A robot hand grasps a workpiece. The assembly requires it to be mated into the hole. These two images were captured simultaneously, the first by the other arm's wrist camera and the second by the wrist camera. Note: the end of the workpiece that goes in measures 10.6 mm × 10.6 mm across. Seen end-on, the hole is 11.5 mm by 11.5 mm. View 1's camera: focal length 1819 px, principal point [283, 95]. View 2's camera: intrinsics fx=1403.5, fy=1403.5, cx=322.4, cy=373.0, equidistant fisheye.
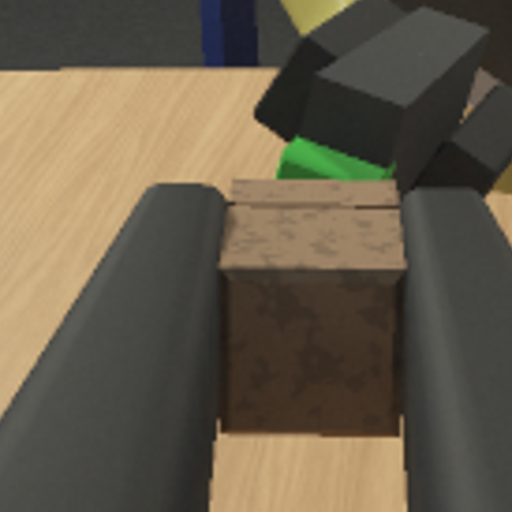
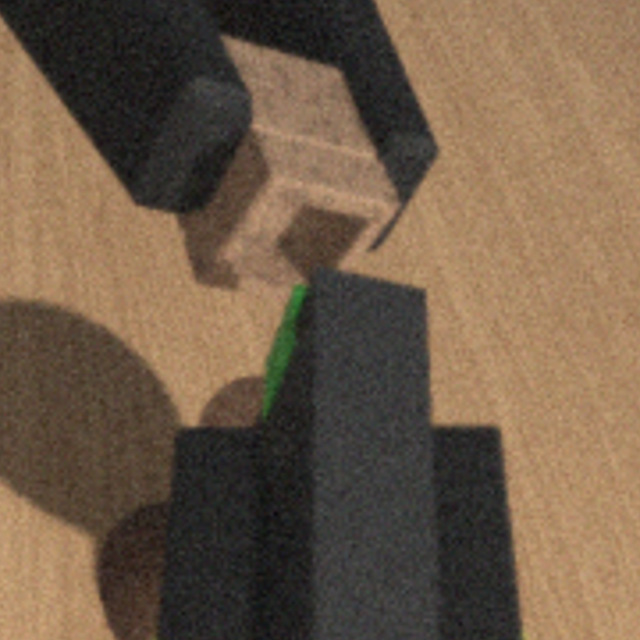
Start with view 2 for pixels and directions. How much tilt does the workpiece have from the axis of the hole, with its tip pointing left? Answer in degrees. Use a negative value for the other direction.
-14

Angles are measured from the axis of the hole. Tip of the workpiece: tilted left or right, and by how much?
Right by 14°

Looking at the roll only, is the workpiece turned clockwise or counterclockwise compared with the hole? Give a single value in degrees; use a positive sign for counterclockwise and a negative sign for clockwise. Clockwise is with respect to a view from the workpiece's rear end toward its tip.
14

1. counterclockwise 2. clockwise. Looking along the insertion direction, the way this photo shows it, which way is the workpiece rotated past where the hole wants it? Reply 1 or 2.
1

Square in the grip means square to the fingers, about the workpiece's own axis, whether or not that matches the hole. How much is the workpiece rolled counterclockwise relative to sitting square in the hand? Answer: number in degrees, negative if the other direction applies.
-17

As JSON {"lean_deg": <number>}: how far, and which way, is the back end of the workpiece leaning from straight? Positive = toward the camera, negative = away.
{"lean_deg": 12}

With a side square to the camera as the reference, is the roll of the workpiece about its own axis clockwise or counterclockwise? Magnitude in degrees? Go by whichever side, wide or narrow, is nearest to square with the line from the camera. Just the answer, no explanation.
Clockwise, 17°

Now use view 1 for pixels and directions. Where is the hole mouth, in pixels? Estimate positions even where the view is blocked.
[312, 254]

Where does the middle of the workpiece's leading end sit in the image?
[312, 214]

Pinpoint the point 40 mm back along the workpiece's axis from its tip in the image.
[412, 117]

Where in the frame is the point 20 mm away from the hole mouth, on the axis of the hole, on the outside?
[313, 186]

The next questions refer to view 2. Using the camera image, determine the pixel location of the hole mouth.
[299, 247]

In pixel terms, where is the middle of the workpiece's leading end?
[330, 328]

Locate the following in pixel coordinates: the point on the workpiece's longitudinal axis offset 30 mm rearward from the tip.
[331, 572]

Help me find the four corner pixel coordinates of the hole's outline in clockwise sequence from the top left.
[280, 198], [372, 219], [317, 292], [226, 276]

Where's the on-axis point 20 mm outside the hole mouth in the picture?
[356, 397]

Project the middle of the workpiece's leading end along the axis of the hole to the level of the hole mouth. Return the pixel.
[300, 248]

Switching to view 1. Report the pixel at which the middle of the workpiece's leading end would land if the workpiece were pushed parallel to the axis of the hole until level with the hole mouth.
[311, 254]
